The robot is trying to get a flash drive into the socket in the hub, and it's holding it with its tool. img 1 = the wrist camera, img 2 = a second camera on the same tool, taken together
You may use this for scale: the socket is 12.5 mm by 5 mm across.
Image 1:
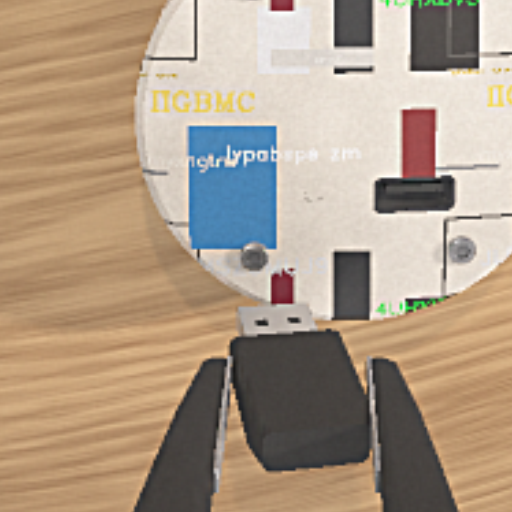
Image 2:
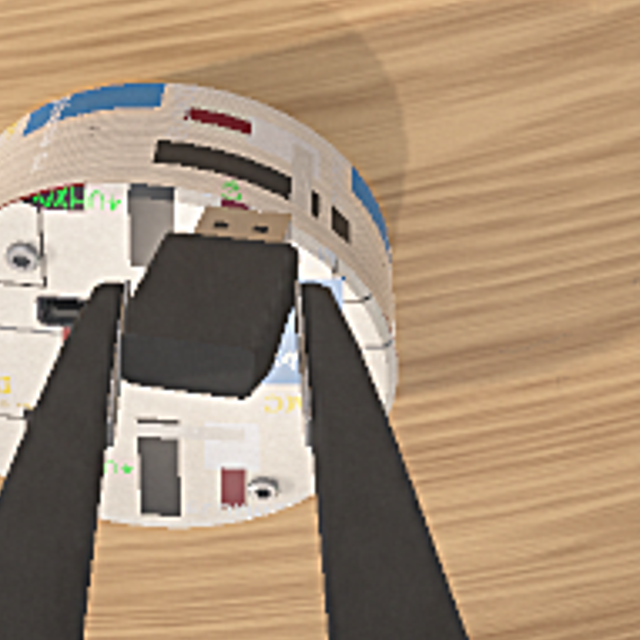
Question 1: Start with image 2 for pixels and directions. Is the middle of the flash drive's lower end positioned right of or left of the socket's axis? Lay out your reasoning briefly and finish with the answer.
Tip at x=248, y=222, socket at x=83, y=313
Gap along the axis ≈ 2.4 mm
Pushed straight in, it lands at x=249, y=213
Its miss has a component of 145.2 px right
Scale that way ≈ 7.09 px/mm
Offset = 145.2 / 7.09 = 20.5 mm
=> Right

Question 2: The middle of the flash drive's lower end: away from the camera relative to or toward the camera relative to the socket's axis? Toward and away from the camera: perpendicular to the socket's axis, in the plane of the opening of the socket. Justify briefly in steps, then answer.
Image 2: tip at x=248, y=222, socket at x=83, y=313
Image 1: tip at x=271, y=315, socket at x=414, y=194
Let g be the gap along the axis, d the offset away from image 2's camera, and s the offset to the right in image 2
s ≈ 20.5 mm
In image 2 it looks -17.8 mm out along the axis: 0.65 g + 0.76 d - 0.06 s = -17.8
In image 1 it looks 8.4 mm out along the axis: 0.35 g - 0.77 d - 0.54 s = 8.4
Solving: g = 2.7 mm, d = -24.1 mm
=> Toward

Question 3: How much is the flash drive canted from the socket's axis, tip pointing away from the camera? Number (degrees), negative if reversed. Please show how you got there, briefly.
Tip at x=248, y=222
30 mm back along its center line: x=200, y=333
If it were straight, that would be at x=234, y=362
The difference has a component of 20.6 px toward the camera
At about 6.05 px/mm, that's 20.6 / 6.05 = 3.4 mm
Its tail end leans asin(3.4 / 30) = 7° that way, so its tip points away from the camera
=> 7

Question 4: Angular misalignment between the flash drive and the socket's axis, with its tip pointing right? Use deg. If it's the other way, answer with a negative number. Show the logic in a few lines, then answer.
Tip at x=248, y=222
30 mm back along its center line: x=200, y=333
If it were straight, that would be at x=234, y=362
The difference has a component of 38.8 px left
At about 8.55 px/mm, that's 38.8 / 8.55 = 4.5 mm
Its tail end leans asin(4.5 / 30) = 9° that way, so its tip points right
=> 9
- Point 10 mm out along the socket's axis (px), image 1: x=424, y=213
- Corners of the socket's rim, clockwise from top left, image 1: x=377, y=182, x=451, y=179, x=451, y=206, x=377, y=209
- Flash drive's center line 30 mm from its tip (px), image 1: x=306, y=418
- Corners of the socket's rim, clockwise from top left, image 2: x=40, y=297, x=125, y=304, x=126, y=329, x=42, y=322
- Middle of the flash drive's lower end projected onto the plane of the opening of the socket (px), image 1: x=271, y=309

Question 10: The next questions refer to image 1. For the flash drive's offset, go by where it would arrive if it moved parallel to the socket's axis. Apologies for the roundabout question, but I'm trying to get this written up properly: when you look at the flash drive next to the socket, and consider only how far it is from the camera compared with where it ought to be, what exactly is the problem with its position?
It's too far from the camera

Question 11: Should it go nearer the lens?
Yes
